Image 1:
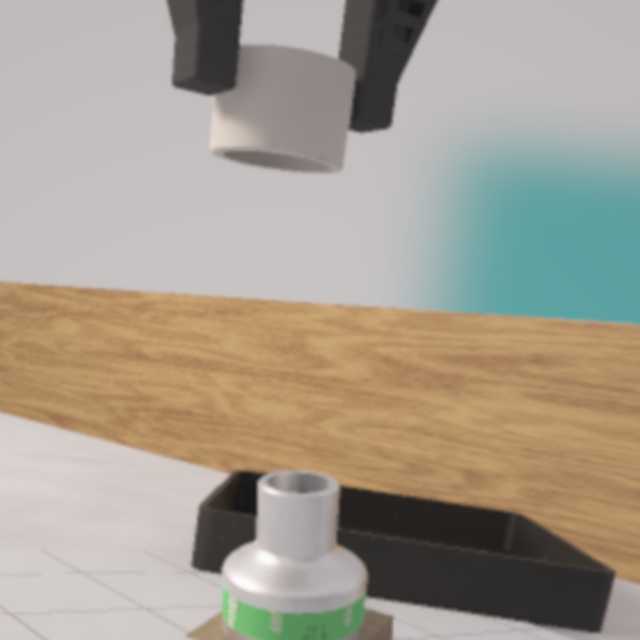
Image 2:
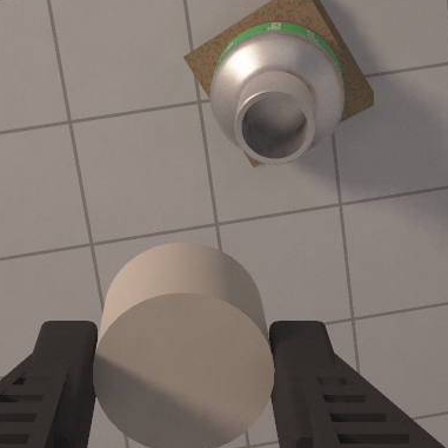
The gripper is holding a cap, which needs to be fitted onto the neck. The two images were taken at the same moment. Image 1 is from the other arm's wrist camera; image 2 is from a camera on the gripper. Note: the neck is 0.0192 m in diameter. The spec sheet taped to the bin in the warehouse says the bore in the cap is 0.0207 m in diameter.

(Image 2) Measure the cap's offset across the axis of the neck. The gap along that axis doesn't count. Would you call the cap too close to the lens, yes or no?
No

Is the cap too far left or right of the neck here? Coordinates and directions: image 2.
left

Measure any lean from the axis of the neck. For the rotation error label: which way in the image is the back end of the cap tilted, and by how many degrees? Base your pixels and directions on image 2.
Right, 7°

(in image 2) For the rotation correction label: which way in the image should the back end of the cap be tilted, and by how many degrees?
Left, 7°

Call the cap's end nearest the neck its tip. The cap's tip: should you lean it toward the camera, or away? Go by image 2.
toward

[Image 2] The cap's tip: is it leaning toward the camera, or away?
away
